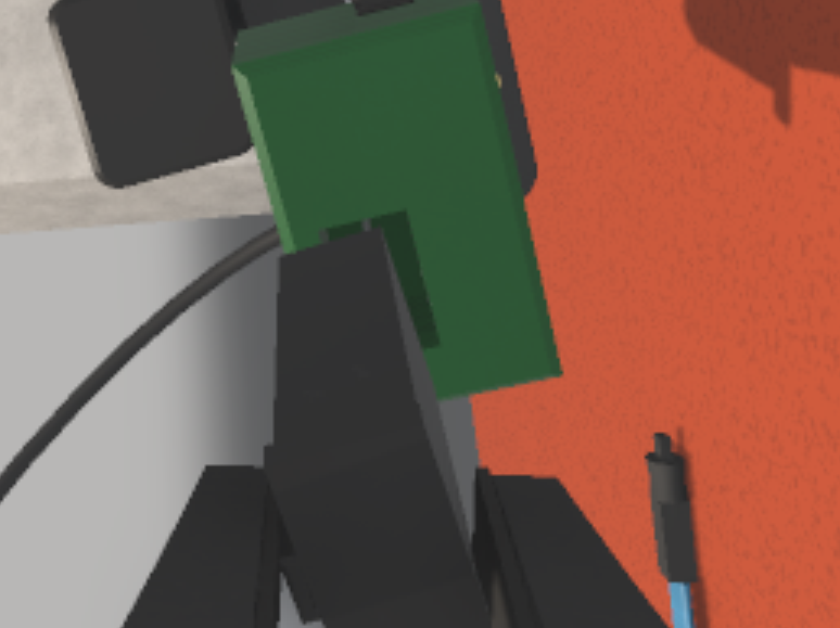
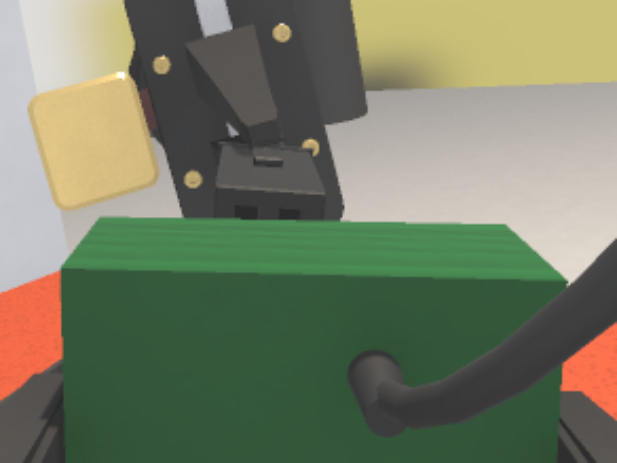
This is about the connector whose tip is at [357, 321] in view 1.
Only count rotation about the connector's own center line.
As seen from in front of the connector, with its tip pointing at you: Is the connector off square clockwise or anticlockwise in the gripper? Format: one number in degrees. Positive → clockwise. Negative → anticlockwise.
18

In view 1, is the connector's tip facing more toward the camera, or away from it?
away
